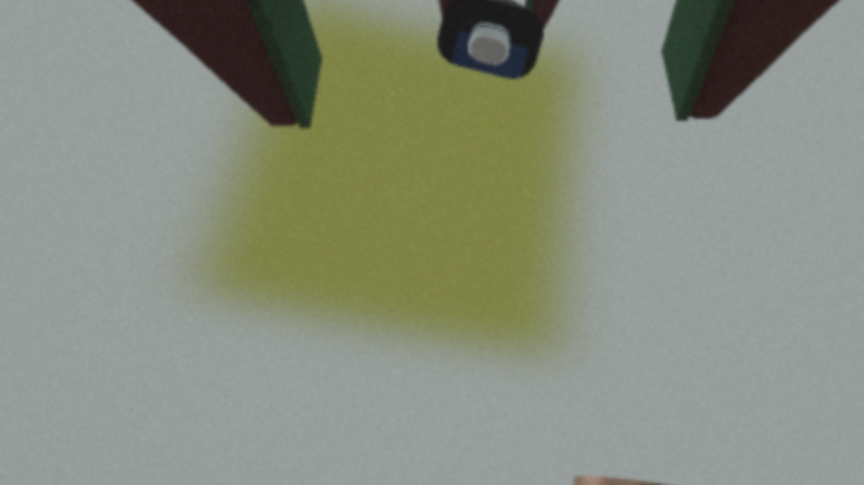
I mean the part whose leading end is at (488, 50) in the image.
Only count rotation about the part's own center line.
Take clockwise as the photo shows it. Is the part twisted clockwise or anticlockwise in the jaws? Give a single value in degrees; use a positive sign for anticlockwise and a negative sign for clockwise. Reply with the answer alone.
-6

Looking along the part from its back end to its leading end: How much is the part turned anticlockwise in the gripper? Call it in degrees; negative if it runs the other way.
6
